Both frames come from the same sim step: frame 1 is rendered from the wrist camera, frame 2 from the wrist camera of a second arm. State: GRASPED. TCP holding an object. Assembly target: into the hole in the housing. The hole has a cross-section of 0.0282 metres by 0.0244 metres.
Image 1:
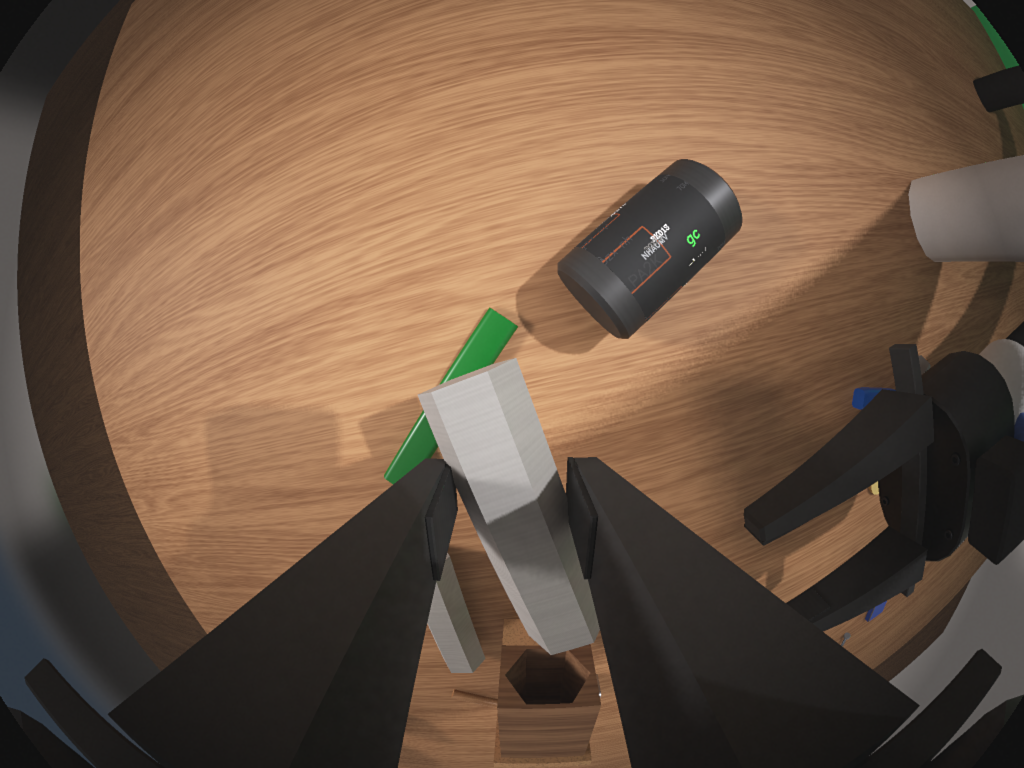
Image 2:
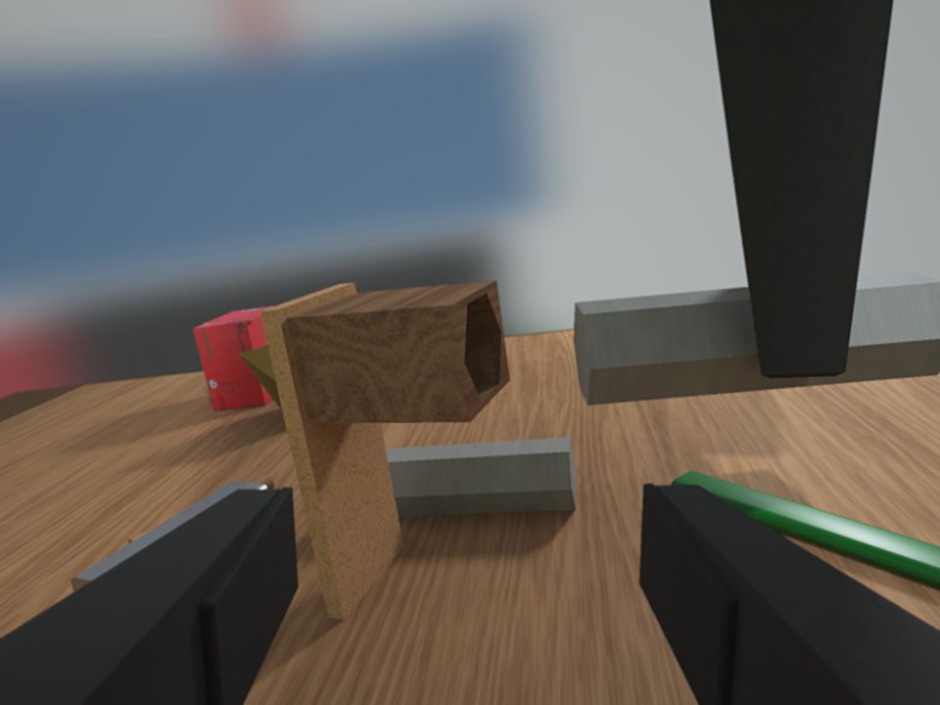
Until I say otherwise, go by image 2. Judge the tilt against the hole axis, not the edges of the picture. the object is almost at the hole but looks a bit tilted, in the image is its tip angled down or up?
its tip is angled down.
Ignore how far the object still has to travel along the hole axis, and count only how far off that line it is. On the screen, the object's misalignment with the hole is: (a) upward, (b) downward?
(b) downward
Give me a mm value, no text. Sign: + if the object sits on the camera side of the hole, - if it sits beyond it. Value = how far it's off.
4
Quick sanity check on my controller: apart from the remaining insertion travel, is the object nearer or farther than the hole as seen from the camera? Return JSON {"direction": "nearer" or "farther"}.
{"direction": "nearer"}
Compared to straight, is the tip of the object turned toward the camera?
Yes
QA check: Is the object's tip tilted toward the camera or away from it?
The tip is tilted 20° toward the camera.
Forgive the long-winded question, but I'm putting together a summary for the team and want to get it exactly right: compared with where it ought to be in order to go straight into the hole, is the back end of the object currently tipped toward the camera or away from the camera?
Away
